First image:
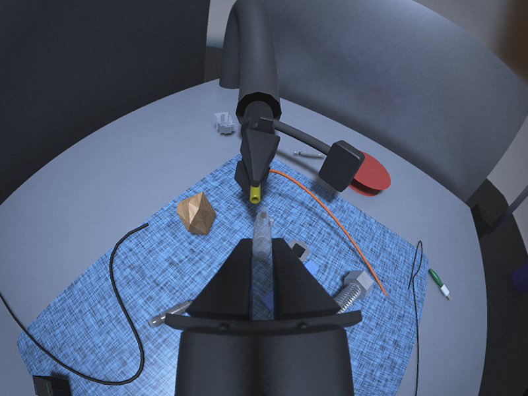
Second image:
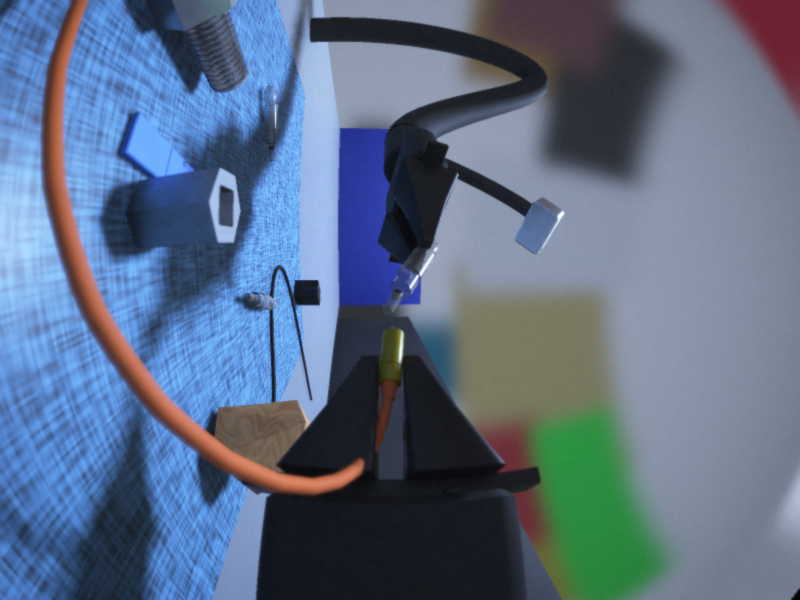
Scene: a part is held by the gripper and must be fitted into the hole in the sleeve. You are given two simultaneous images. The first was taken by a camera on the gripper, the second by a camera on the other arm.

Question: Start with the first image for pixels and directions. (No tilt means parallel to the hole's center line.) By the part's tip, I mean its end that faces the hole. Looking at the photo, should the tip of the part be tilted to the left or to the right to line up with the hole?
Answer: To the left.

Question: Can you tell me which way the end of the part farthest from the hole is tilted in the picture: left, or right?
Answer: Left

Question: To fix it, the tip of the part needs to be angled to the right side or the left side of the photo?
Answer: It needs to be angled to the left side.

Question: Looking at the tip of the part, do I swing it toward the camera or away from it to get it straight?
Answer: Toward

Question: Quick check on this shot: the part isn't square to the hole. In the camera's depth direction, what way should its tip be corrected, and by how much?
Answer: Toward the camera, 20°

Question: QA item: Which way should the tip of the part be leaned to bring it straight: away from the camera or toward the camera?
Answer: The tip should be leaned 20° toward the camera.

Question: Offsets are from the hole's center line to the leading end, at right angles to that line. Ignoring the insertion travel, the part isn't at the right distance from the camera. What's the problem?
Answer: It's too far from the camera.

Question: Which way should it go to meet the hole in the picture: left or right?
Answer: Left
